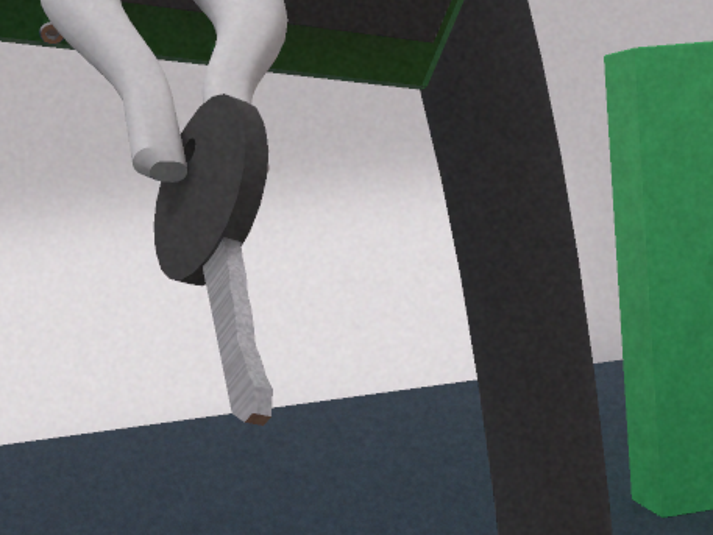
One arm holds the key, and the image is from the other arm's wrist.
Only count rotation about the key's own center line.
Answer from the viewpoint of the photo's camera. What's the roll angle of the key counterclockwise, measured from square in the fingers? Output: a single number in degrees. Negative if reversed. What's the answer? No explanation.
-16

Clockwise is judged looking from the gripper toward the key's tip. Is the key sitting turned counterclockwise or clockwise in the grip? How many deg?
16° counterclockwise

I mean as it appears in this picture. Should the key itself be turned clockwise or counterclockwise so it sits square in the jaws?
Counterclockwise

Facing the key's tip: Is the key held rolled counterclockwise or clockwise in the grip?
Clockwise

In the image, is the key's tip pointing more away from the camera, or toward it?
Toward
